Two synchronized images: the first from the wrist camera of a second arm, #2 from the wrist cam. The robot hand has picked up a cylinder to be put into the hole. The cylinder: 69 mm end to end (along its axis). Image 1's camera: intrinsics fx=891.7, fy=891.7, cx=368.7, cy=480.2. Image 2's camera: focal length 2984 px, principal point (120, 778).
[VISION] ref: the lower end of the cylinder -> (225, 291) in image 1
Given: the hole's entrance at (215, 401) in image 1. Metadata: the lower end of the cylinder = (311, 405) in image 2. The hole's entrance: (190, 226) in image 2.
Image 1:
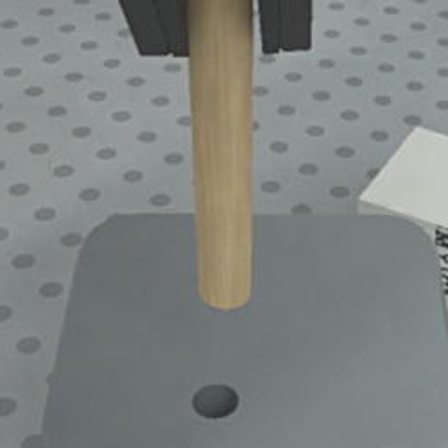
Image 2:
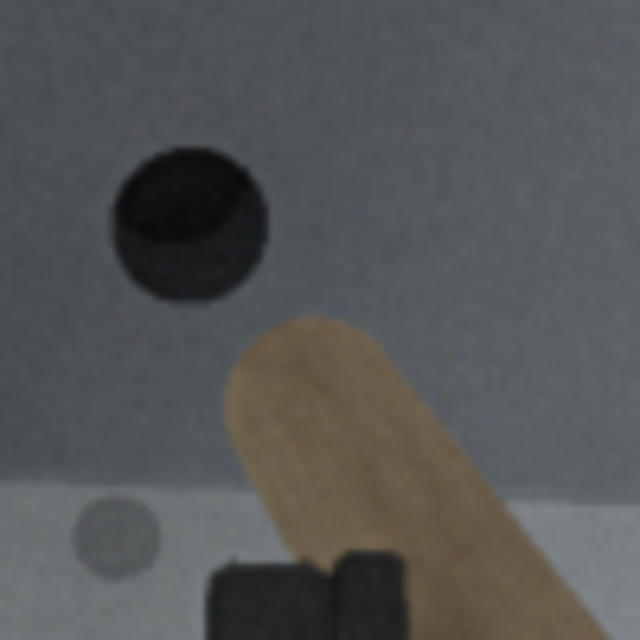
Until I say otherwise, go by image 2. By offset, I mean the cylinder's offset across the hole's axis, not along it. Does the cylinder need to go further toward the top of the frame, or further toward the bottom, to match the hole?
Further toward the top

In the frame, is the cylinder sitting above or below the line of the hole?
Below

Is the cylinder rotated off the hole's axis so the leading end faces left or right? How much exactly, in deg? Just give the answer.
left, 4°

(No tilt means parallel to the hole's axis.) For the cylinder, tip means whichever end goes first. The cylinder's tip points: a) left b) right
a

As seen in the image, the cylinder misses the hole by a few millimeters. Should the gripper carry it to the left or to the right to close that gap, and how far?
To the left, 4.1 mm

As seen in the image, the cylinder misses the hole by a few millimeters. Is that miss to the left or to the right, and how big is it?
To the right, 4.1 mm

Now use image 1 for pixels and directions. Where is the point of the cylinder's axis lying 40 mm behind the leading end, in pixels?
(220, 36)

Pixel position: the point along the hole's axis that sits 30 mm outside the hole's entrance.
(197, 273)

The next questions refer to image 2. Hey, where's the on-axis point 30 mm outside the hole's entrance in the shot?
(223, 356)

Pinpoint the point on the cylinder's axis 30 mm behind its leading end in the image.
(441, 606)

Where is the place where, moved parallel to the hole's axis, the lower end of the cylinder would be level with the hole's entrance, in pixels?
(265, 275)

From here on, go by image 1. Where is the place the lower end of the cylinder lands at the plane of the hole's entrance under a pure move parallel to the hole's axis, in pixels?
(238, 411)
